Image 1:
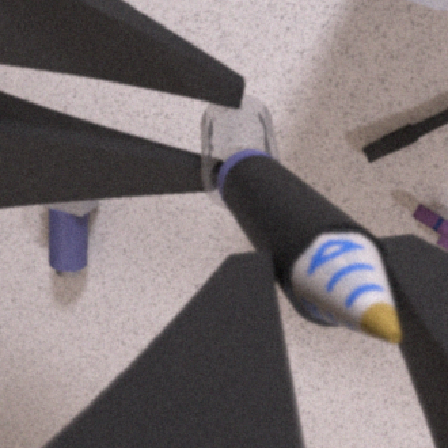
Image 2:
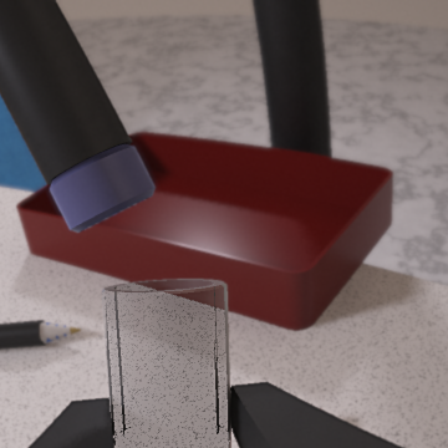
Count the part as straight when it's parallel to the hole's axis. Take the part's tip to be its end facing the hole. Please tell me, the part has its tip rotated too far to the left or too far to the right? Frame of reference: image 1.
Too far to the left.

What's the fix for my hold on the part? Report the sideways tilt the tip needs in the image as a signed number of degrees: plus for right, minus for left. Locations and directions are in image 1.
8.5°

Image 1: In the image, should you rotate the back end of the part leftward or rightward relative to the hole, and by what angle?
Leftward, 8.5°

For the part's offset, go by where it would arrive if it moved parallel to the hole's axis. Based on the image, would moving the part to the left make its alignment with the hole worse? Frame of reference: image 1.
No

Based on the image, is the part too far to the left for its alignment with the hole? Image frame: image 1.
No

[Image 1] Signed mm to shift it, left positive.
1.6 mm

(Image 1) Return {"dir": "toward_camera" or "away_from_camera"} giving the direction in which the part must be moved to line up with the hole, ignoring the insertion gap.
{"dir": "away_from_camera"}

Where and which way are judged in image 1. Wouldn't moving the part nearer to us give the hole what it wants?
No

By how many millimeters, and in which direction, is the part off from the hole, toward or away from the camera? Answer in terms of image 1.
7.0 mm toward the camera

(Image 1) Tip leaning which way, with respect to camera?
Away from the camera.

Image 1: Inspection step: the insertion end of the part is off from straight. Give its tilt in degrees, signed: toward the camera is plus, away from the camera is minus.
-21.2°

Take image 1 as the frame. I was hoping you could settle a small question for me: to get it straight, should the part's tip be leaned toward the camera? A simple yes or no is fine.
Yes
